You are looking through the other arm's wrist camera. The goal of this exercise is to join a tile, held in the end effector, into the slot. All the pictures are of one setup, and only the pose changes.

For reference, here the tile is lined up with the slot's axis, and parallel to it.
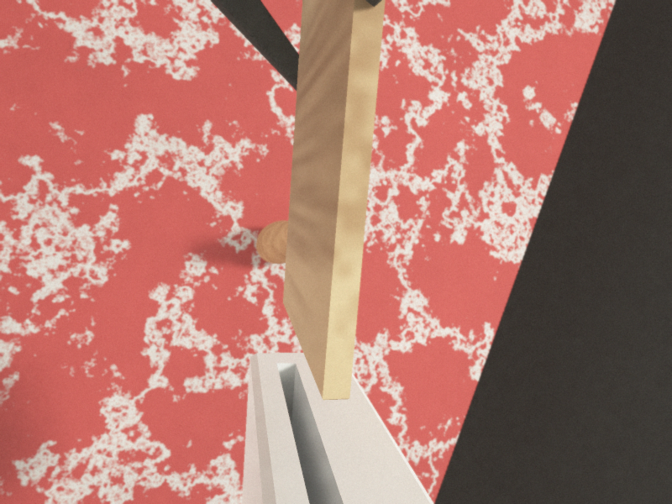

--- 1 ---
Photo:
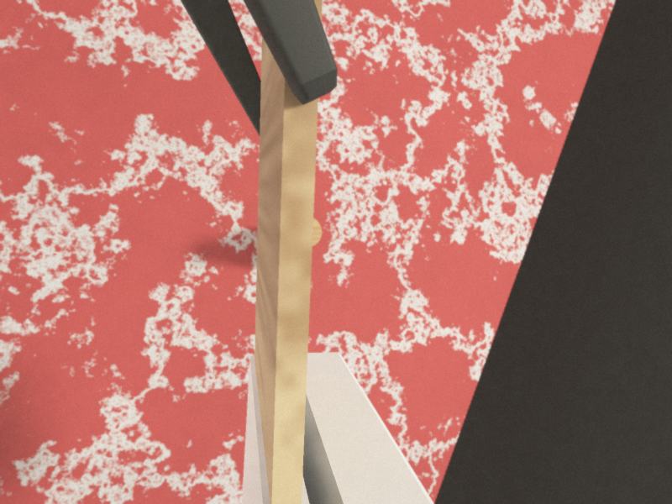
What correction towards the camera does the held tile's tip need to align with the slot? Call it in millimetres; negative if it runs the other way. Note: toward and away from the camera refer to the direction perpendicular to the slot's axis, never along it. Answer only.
-4
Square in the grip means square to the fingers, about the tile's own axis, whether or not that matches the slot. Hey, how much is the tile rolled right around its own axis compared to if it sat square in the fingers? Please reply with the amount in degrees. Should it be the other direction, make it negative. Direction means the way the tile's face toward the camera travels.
0
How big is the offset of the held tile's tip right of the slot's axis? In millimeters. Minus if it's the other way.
-5

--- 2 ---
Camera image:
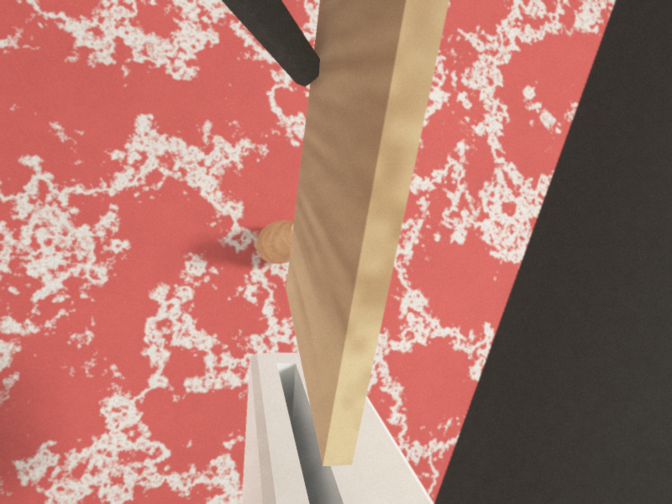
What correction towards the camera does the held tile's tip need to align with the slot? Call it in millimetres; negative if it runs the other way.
-5
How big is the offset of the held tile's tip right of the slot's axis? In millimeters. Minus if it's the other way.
1

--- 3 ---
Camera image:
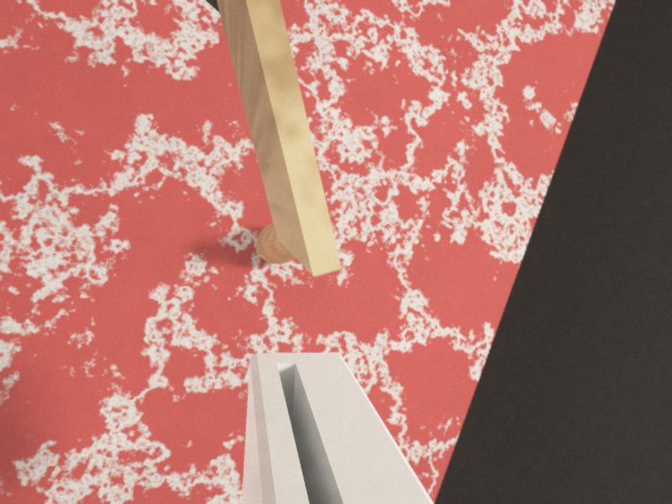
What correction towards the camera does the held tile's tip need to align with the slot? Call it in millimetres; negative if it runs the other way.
-1
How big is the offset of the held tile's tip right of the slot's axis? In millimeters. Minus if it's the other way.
-2

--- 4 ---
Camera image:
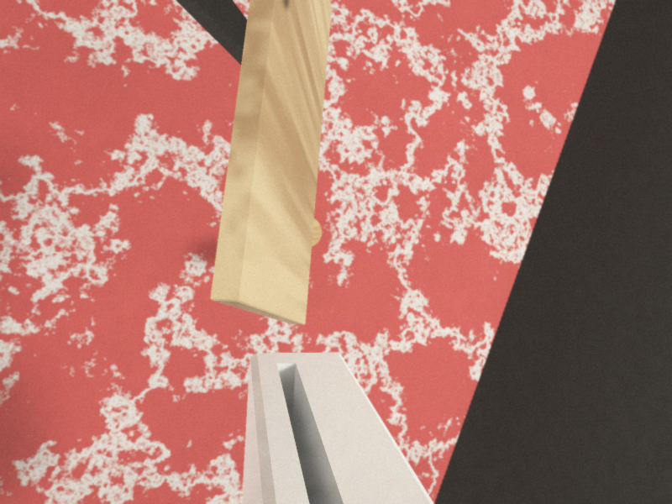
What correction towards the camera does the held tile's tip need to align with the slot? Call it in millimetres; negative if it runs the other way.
-1
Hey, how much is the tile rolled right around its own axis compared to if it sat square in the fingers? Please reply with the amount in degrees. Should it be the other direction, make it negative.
-20
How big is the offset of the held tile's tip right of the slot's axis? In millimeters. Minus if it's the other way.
-6

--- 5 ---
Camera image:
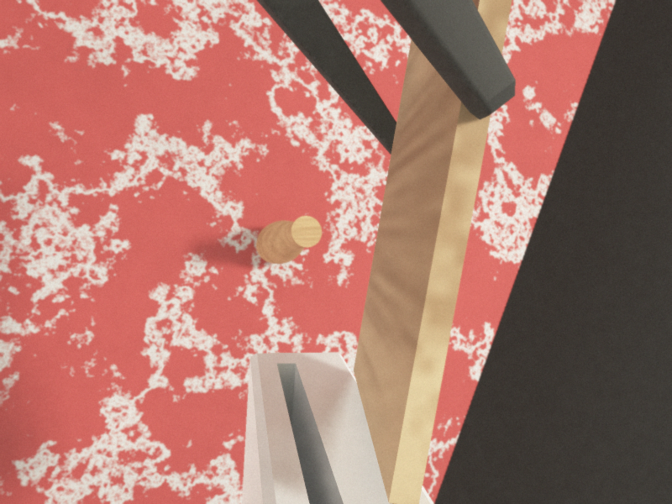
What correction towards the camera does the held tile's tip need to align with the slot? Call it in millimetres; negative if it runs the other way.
-5
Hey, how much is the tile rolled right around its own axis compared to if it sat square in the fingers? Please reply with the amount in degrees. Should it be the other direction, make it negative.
0
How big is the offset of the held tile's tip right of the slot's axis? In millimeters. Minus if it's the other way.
13

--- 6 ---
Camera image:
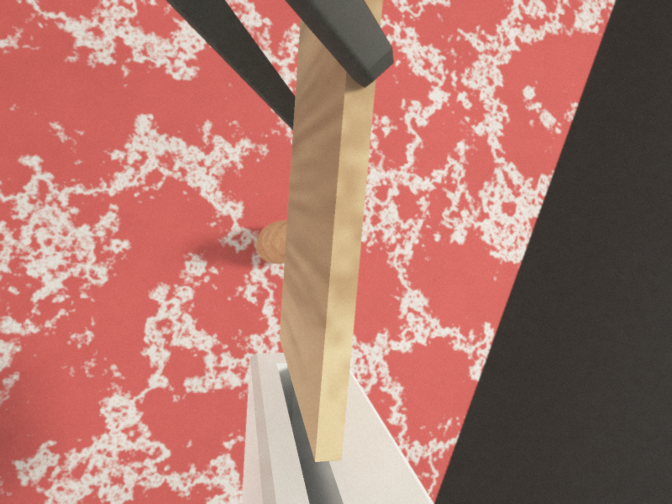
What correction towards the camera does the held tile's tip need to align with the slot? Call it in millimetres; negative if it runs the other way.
0
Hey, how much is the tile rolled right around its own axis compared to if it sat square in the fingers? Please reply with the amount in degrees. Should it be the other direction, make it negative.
0
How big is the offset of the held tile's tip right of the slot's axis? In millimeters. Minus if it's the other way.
0

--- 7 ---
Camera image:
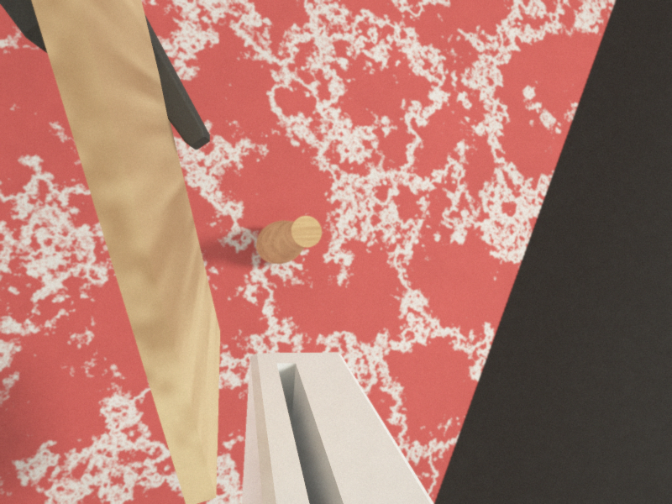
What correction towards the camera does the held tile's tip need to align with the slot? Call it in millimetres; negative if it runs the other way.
-1
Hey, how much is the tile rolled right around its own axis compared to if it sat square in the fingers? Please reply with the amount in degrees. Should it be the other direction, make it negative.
14
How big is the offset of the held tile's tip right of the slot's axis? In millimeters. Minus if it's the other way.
-16
